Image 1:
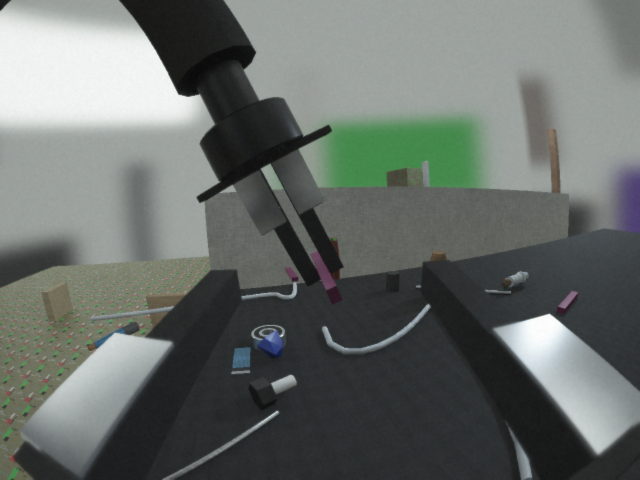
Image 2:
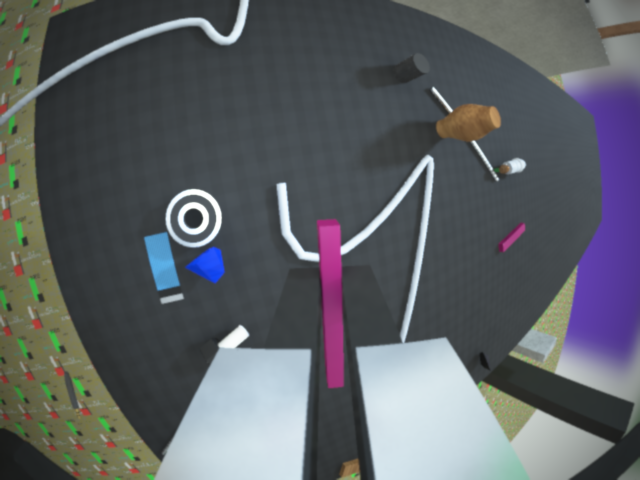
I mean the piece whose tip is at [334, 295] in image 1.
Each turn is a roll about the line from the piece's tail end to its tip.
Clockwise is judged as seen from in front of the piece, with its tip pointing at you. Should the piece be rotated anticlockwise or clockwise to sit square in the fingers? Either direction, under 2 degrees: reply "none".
anticlockwise

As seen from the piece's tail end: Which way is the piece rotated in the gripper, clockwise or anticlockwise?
anticlockwise

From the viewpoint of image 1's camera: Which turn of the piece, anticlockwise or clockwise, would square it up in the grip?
anticlockwise
